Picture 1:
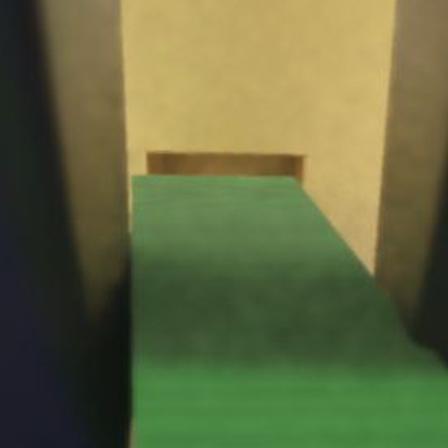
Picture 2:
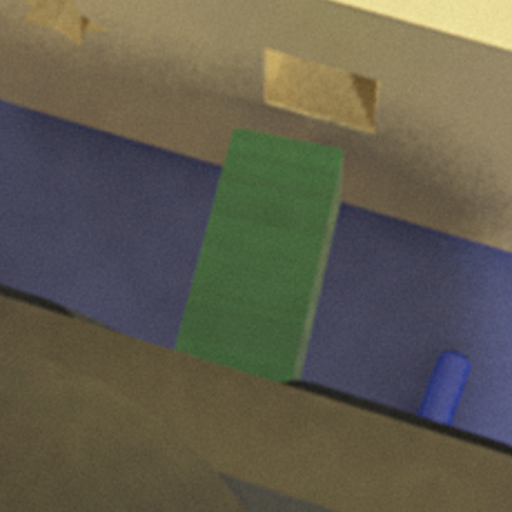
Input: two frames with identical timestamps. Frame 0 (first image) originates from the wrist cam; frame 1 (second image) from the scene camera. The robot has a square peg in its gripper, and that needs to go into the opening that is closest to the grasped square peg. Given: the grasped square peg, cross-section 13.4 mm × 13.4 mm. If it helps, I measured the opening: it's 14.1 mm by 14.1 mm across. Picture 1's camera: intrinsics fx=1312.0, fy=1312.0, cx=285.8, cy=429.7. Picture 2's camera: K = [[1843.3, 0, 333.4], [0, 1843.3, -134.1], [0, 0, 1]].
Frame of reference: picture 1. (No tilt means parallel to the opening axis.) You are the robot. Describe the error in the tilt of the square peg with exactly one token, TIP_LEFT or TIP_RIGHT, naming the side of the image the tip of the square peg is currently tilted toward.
TIP_LEFT
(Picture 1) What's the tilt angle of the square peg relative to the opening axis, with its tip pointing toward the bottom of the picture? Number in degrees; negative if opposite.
-0.3
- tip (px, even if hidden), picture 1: [211, 254]
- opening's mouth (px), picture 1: [224, 233]
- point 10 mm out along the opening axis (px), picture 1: [220, 255]
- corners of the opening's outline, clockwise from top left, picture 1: [146, 153], [303, 157], [298, 310], [147, 307]
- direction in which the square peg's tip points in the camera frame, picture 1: [-0.11, -0.33, 0.94]
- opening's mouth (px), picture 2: [320, 92]
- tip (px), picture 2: [289, 159]
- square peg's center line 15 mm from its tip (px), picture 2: [261, 274]
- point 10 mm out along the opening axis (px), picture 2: [295, 162]
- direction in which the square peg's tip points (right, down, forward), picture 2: [0.21, -0.81, 0.55]
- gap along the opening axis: 9.9 mm
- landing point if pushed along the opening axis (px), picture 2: [314, 90]
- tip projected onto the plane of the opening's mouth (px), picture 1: [215, 232]
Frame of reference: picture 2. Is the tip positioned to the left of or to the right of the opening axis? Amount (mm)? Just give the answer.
0.8 mm left
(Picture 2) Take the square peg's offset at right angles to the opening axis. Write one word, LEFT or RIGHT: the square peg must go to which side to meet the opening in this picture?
RIGHT
